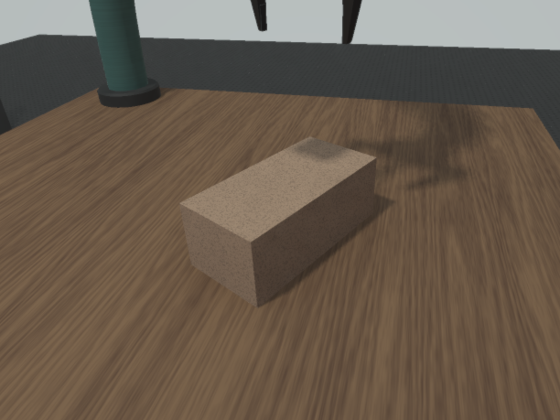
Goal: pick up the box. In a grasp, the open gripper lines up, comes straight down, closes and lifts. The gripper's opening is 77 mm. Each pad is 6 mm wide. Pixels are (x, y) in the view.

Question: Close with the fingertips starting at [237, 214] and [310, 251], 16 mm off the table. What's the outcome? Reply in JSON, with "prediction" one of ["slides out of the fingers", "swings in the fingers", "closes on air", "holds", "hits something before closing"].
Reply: {"prediction": "holds"}
